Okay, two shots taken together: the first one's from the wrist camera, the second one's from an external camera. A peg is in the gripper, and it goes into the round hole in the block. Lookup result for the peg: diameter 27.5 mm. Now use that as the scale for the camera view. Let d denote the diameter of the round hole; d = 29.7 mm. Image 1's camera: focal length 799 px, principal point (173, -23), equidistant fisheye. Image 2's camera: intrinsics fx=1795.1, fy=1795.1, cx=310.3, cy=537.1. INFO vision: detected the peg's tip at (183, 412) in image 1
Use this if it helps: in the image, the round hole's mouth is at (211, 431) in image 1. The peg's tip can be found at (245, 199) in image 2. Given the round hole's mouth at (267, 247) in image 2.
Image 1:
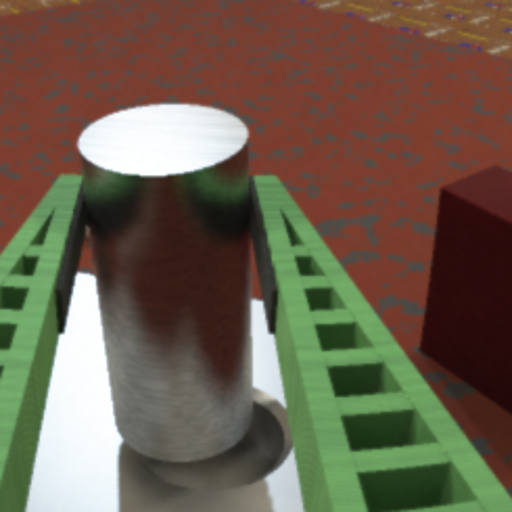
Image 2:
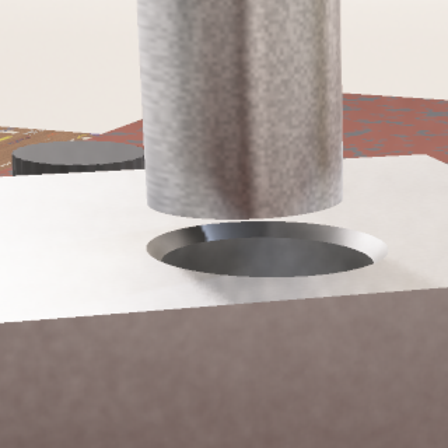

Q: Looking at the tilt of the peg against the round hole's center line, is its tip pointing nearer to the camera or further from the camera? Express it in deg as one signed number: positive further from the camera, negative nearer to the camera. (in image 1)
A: 1

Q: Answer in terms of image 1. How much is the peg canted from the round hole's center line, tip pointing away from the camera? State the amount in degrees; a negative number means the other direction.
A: 1
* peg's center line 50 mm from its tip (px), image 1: (167, 198)

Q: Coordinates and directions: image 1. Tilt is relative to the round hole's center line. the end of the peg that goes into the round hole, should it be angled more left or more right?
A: left

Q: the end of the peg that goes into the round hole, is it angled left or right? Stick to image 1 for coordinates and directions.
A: right
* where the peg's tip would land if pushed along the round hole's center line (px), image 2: (245, 239)
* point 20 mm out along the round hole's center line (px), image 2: (268, 100)
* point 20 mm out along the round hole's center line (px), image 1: (210, 358)
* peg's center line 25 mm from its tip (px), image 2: (239, 14)
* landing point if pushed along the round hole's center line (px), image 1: (184, 432)

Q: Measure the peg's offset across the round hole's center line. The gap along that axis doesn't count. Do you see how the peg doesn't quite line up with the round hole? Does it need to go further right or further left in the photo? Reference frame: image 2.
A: It needs to go further right.
